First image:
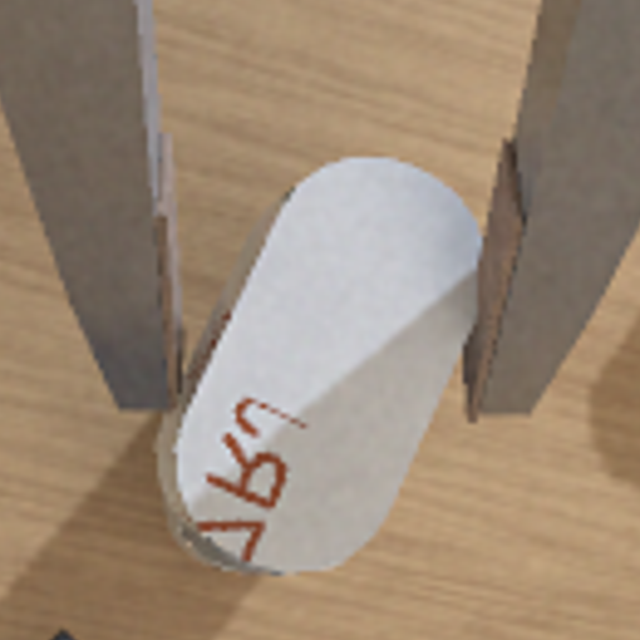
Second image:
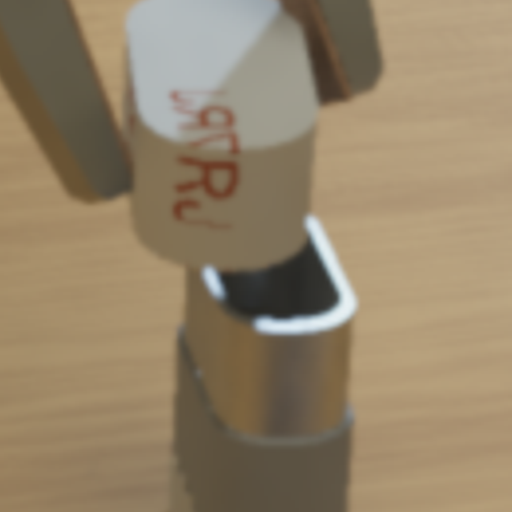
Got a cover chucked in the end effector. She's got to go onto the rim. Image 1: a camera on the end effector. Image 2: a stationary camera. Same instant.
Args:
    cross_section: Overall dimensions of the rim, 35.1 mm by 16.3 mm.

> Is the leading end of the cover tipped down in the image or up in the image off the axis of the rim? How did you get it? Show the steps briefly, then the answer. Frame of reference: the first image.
Leading end at (298, 367)
10 mm back along its center line: (319, 364)
If it were straight, that would be at (322, 356)
The difference has a component of 8.5 px down in the image
At about 10.28 px/mm, that's 8.5 / 10.28 = 0.8 mm
Its rear end leans asin(0.8 / 10) = 5° that way, so its leading end points up in the image
Final answer: Up
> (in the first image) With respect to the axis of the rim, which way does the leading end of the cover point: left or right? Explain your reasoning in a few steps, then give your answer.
Leading end at (298, 367)
10 mm back along its center line: (319, 364)
If it were straight, that would be at (322, 356)
The difference has a component of 2.9 px left
At about 10.03 px/mm, that's 2.9 / 10.03 = 0.3 mm
Its rear end leans asin(0.3 / 10) = 2° that way, so its leading end points right
Final answer: Right
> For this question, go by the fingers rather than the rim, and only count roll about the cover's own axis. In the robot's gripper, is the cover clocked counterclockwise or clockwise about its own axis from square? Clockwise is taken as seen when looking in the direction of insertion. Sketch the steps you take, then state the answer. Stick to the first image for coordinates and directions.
Across its leading end, its midline runs from (217, 543) to (377, 195)
Square in the fingers, that would run from (295, 560) to (300, 175)
So it's rolled about 24° clockwise
Final answer: Clockwise
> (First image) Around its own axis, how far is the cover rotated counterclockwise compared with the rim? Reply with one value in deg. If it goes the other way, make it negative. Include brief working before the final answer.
Across its leading end, its midline runs from (217, 543) to (377, 195)
Matched to the rim, that would run from (235, 551) to (359, 187)
So it's rolled about 6° clockwise
Final answer: -6
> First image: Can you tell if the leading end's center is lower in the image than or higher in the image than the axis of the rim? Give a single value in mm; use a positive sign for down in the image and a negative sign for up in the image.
-3.9
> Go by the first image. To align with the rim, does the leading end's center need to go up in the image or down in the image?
Down
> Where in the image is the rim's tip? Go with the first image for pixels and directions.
(330, 414)
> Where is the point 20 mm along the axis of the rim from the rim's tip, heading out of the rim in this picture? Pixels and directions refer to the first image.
(381, 398)
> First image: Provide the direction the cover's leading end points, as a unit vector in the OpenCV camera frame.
[-0.20, 0.01, 0.98]
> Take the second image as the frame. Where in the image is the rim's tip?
(268, 264)
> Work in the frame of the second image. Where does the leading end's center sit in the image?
(213, 185)
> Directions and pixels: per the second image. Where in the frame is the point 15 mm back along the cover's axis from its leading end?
(219, 77)
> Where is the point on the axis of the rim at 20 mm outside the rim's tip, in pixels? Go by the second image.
(276, 115)
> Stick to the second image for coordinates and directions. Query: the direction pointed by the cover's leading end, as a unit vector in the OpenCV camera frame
[0.02, 0.80, 0.60]
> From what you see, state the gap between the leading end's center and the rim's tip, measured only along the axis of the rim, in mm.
10.2 mm
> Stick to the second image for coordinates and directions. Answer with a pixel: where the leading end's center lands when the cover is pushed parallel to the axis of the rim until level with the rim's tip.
(210, 261)
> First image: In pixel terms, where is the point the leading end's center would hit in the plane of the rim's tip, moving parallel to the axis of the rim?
(276, 377)
